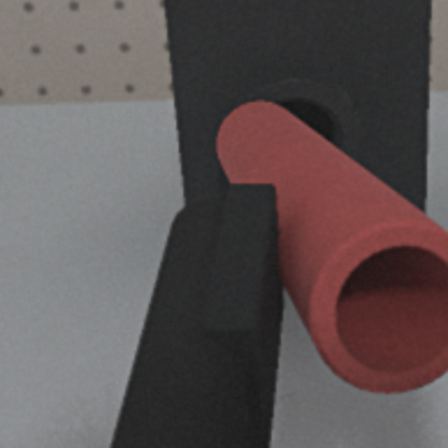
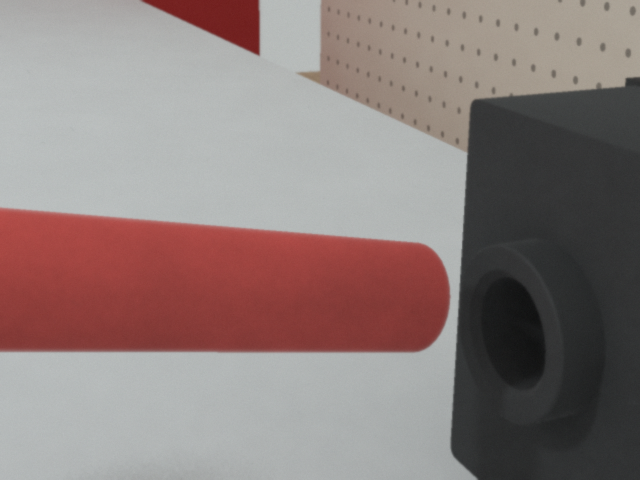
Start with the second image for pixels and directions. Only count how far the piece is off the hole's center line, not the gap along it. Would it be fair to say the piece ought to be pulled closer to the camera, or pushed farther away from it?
pulled
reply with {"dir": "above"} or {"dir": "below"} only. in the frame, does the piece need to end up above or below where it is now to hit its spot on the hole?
{"dir": "below"}
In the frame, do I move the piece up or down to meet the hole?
down
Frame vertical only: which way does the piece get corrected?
Toward the bottom
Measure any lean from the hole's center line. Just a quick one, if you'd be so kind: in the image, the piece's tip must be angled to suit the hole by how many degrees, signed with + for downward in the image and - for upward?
-9°
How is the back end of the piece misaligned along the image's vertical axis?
Tilted up
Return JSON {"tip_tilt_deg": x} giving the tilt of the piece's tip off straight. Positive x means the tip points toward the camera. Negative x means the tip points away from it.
{"tip_tilt_deg": -14}
